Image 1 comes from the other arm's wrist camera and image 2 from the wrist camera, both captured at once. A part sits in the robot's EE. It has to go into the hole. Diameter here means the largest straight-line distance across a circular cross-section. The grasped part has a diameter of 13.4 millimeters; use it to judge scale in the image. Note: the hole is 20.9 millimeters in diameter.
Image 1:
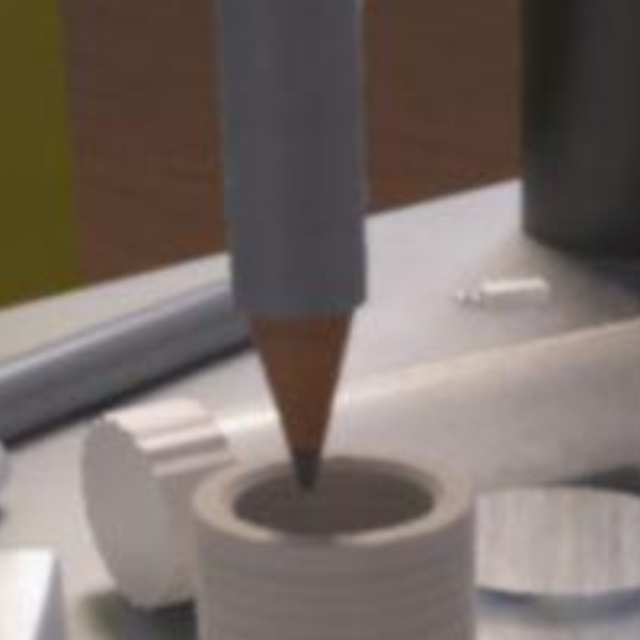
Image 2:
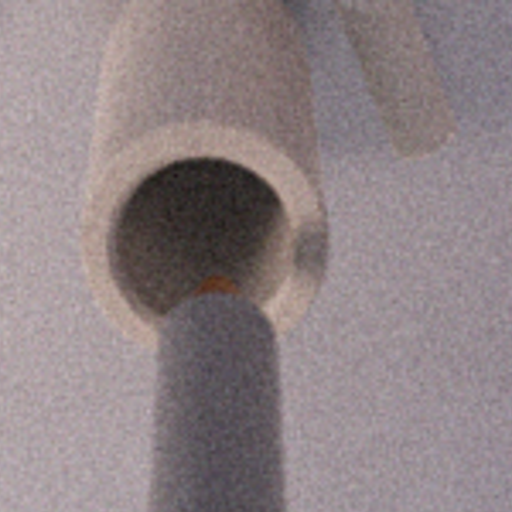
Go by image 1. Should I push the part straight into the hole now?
Yes. It's lined up and straight, so push it straight in.
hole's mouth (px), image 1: (333, 494)
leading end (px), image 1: (307, 488)
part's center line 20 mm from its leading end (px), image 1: (299, 294)
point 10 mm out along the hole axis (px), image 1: (329, 399)
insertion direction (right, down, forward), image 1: [0.01, 0.87, 0.49]
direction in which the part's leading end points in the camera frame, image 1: [0.01, 0.87, 0.49]
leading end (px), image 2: (217, 272)
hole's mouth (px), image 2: (204, 249)
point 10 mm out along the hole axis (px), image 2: (204, 287)
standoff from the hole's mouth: 0.1 cm
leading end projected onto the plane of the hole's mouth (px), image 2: (217, 268)
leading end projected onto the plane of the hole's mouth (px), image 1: (307, 498)
